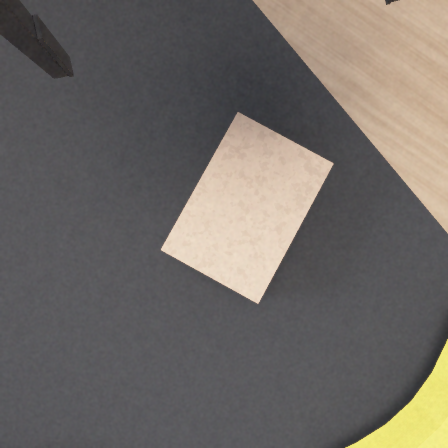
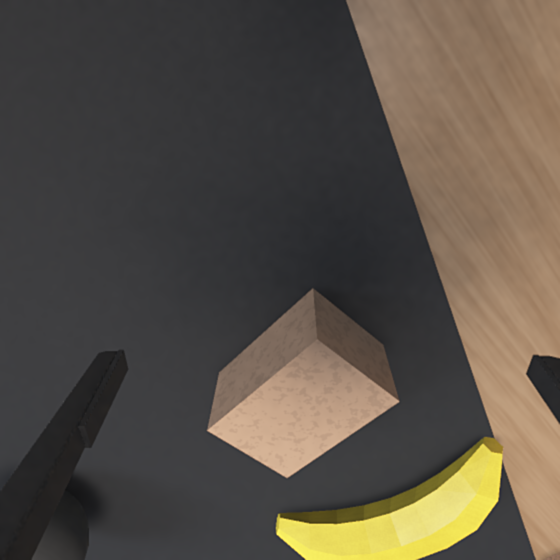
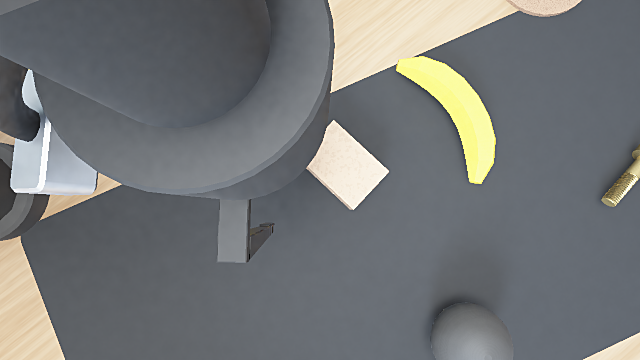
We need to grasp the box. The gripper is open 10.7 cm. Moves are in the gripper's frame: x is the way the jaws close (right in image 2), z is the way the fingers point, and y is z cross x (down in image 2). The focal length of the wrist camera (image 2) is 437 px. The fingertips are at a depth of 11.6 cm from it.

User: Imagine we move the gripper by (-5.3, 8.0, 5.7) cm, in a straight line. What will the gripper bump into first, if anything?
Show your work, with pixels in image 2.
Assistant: Path of the gripper's tip: (325, 361) to (197, 409)
Height above the table: 6.6 cm to 0.9 cm
After 6.2 cm, a finger hits the box at (381, 390).
Answer: The box

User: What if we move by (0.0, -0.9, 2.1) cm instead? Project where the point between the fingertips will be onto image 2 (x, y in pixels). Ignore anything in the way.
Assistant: (322, 290)

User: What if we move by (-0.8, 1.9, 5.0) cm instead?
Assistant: (294, 313)
